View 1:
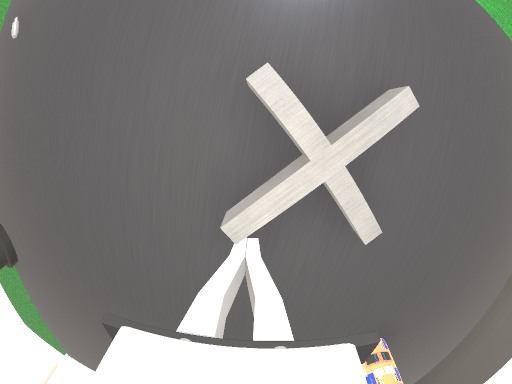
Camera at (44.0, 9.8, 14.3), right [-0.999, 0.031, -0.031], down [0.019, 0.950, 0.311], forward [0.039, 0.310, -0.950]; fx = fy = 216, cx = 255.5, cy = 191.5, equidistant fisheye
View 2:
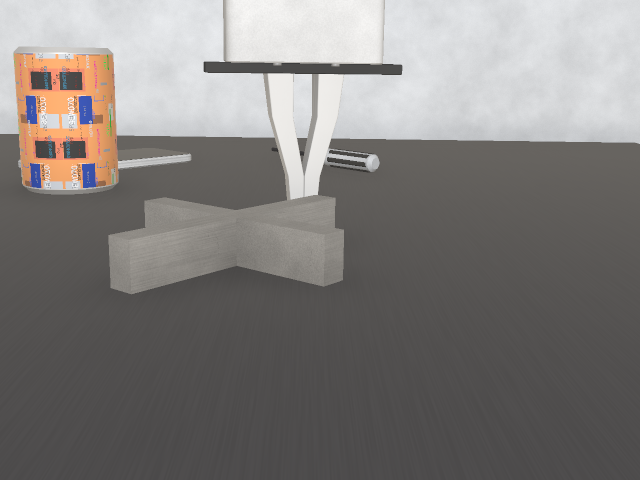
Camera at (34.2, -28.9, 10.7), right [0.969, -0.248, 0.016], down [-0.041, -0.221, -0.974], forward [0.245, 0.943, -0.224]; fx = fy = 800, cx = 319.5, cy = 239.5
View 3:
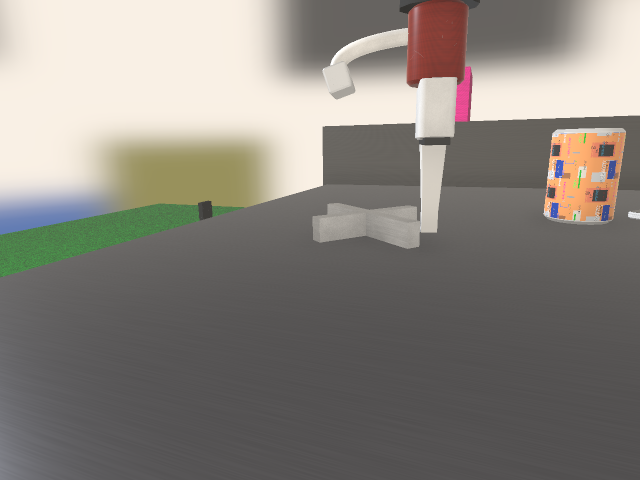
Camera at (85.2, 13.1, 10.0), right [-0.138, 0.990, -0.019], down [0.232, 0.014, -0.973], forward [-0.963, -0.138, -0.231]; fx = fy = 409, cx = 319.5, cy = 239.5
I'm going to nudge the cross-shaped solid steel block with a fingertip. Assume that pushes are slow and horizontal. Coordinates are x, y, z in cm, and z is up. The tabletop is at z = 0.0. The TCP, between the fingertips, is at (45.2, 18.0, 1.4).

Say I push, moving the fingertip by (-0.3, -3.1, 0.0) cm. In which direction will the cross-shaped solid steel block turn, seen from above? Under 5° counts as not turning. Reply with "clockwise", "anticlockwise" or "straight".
clockwise
